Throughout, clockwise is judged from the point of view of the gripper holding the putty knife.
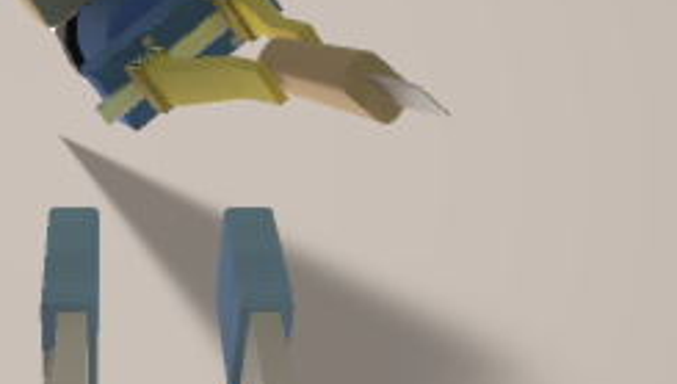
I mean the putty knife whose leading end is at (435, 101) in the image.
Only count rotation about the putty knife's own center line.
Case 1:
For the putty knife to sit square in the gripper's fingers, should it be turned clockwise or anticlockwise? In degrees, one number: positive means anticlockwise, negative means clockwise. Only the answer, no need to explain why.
15

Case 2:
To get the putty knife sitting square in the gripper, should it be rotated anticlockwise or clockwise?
Anticlockwise

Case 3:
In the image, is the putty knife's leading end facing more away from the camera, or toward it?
Toward
